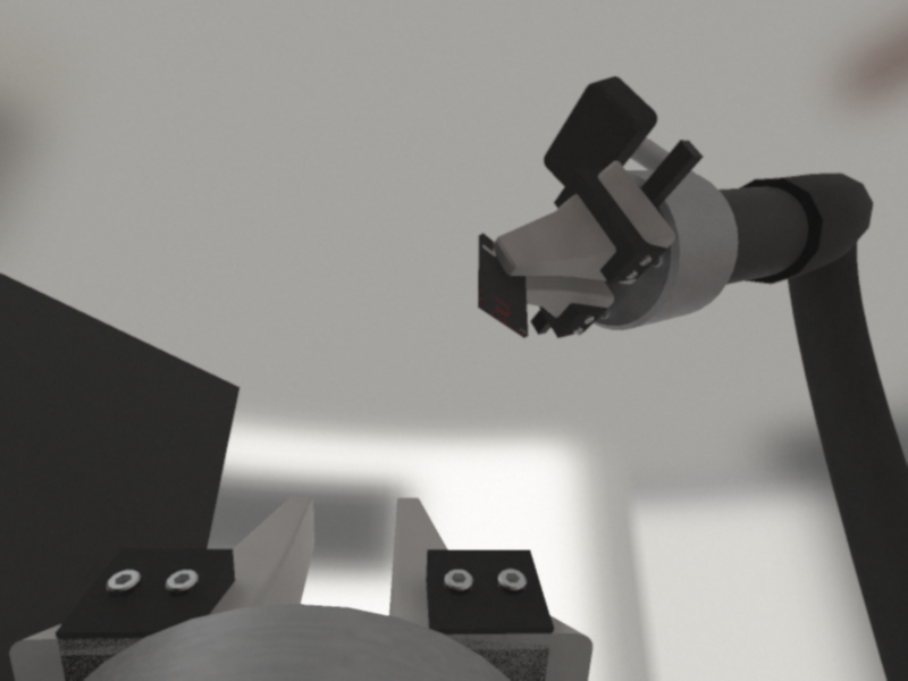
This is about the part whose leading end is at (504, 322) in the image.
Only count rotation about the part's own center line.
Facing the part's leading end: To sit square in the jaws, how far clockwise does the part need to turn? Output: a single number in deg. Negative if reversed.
-25
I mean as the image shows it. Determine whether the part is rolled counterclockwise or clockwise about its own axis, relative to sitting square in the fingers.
Clockwise
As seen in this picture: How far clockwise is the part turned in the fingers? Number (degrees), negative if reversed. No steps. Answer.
25
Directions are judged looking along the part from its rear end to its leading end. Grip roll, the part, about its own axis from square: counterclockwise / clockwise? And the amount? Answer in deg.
25° counterclockwise
